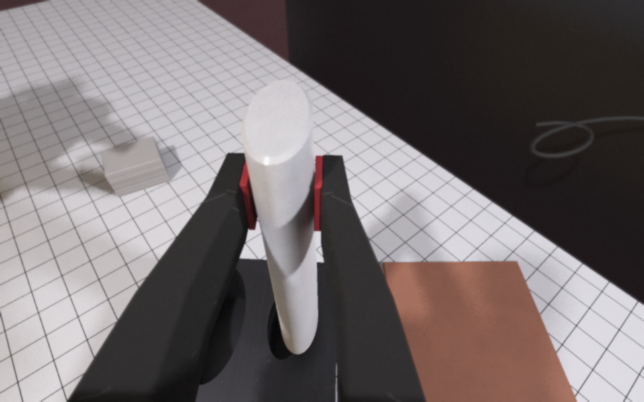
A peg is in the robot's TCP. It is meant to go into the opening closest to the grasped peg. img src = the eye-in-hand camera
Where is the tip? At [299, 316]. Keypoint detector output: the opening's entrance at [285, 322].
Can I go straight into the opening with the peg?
No. Swing the peg's rear end 3 deg toward the viewer, pivoting on its tip. Move the peg 0.008 m to the left and 0.003 m away from the viewer. Then push it straight in.
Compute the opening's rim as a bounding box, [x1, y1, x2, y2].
[267, 289, 302, 359]
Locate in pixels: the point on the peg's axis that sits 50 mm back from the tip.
[294, 264]
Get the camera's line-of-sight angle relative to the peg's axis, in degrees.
25 deg
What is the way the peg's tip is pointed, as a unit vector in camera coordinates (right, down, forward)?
[0.00, 0.68, 0.73]
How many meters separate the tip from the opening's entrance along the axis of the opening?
0.012 m
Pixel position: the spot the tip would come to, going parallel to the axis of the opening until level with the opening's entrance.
[300, 325]
